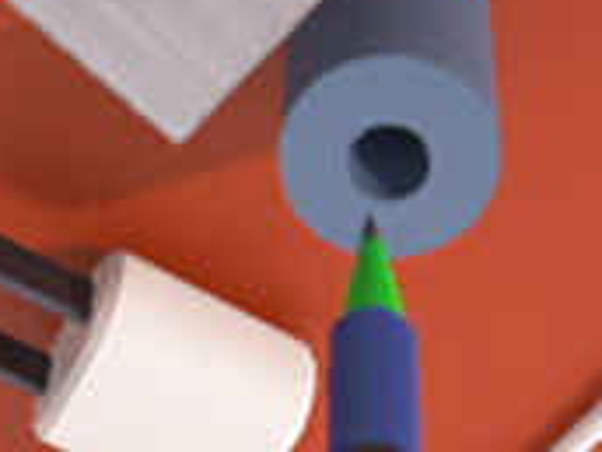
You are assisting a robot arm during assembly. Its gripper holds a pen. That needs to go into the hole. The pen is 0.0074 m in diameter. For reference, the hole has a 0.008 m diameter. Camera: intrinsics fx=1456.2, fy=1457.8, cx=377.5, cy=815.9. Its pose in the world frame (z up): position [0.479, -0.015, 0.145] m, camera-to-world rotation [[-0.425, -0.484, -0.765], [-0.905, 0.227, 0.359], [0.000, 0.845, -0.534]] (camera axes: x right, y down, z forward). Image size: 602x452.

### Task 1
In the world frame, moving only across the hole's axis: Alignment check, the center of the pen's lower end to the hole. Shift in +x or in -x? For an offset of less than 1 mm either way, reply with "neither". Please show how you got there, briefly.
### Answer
Move right ≈ 1.7 mm, along [-0.42, -0.91, 0.00]
Move away from the camera ≈ 1.9 mm, along [-0.91, 0.42, 0.00]
x: 1.7 × -0.42 + 1.9 × -0.91 = -2.4 mm
Final answer: -x
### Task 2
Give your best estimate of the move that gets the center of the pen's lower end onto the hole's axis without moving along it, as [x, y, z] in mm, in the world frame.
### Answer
[-2.4, -0.7, 0.0]
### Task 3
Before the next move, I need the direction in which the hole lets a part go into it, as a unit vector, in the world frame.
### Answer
[0.00, 0.00, -1.00]
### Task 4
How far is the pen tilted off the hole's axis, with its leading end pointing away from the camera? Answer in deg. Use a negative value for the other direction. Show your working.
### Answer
If it were straight, the pen would be seen about 35° from end-on
It's seen about 35° from end-on
Its rear end leans 35 - 35 = 0°
Final answer: 0
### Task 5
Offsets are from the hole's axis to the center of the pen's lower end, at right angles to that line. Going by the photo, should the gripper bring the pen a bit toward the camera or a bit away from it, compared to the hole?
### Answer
A bit away from the camera, 1.9 mm.
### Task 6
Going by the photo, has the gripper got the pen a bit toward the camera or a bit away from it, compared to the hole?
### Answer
A bit toward the camera, 1.9 mm.
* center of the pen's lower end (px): (370, 219)
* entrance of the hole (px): (388, 163)
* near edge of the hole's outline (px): (388, 123)
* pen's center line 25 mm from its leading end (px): (372, 416)
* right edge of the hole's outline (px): (431, 163)
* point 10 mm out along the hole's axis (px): (389, 231)
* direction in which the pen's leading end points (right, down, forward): [-0.01, -0.84, 0.54]
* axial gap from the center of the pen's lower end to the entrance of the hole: 10.9 mm
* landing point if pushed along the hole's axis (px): (370, 144)
